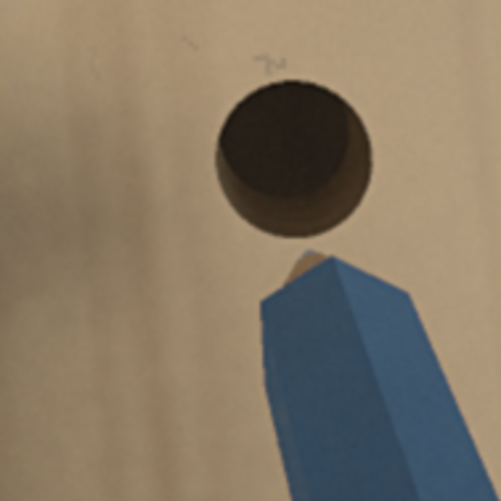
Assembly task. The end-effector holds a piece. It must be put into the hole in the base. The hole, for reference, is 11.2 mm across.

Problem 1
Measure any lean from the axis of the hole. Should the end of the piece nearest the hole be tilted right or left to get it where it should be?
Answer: right
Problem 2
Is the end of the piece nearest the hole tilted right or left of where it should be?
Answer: left
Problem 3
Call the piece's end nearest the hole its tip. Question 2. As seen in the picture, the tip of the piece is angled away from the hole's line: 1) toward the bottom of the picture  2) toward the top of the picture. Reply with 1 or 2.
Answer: 2
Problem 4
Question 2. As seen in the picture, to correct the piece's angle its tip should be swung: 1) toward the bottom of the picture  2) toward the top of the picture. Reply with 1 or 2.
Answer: 1
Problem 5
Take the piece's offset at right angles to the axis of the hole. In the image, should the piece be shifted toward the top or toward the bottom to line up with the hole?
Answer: Toward the top
